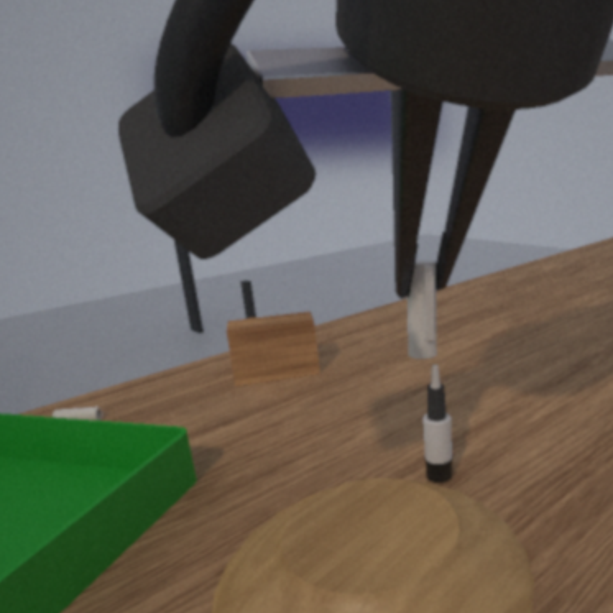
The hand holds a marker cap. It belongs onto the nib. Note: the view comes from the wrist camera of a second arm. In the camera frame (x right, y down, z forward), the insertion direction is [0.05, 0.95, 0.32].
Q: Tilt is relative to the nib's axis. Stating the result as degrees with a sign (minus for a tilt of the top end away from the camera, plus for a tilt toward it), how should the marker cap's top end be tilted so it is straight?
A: +5°
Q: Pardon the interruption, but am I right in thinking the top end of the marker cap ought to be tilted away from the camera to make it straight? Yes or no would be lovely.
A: No
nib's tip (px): [434, 365]
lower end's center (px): [422, 355]
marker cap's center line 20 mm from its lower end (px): [421, 313]
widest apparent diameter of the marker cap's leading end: 28 px
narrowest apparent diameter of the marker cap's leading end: 8 px
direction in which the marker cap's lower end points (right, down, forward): [0.02, 0.97, 0.24]
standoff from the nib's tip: 5 mm
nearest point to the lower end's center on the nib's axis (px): [434, 354]
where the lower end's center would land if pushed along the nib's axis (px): [423, 365]
